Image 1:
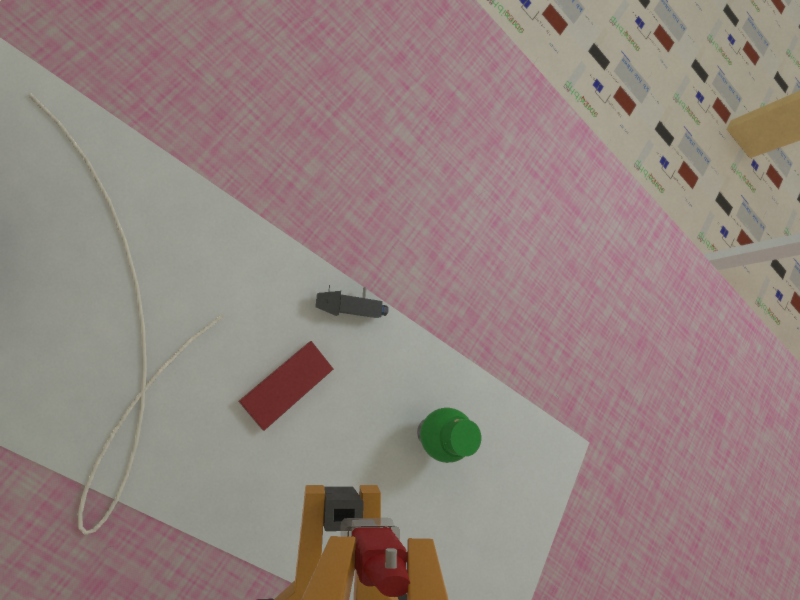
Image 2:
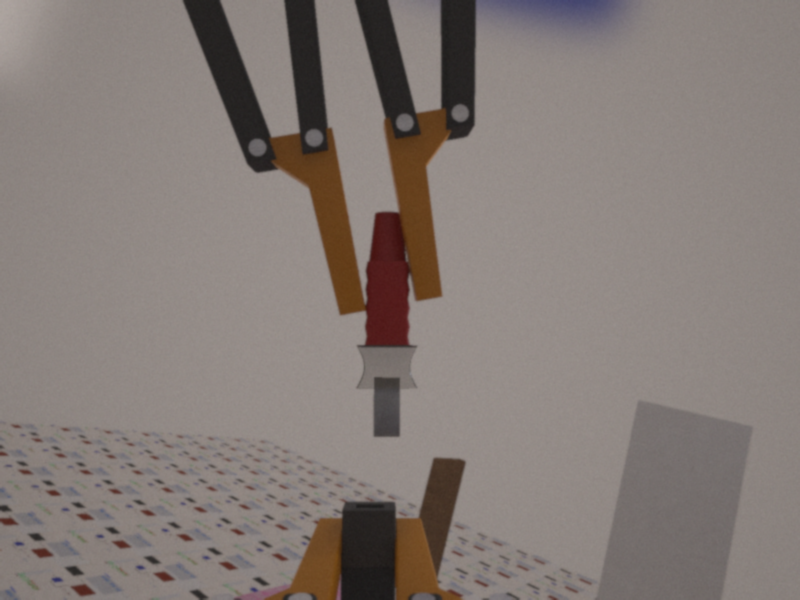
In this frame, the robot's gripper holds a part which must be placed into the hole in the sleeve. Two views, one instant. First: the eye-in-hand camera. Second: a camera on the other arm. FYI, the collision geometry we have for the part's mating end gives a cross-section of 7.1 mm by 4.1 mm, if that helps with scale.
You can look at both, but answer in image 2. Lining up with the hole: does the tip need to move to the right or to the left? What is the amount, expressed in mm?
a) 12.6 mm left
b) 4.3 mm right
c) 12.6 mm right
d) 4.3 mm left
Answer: d
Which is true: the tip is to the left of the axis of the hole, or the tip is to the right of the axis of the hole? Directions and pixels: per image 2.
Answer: right
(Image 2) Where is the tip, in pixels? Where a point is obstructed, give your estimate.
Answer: (386, 436)
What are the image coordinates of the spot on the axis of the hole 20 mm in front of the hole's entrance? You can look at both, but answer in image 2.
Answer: (370, 429)
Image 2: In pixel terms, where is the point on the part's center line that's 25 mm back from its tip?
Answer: (387, 344)
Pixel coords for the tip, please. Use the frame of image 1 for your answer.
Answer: (362, 525)
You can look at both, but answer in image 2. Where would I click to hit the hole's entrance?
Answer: (369, 505)
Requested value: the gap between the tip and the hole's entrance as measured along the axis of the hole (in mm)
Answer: 18.1
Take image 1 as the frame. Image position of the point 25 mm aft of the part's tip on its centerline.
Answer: (372, 544)
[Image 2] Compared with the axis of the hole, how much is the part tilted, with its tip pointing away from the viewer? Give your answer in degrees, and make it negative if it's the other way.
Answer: 0
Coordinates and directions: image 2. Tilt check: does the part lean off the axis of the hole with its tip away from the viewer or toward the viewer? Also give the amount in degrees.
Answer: 0 degrees
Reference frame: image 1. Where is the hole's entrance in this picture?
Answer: (344, 515)
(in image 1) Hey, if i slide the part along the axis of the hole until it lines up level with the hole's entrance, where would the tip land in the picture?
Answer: (356, 515)
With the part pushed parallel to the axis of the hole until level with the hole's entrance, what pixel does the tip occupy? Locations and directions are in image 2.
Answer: (385, 505)
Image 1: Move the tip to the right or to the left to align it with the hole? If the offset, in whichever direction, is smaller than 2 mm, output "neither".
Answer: left
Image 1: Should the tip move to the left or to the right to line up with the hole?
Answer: left
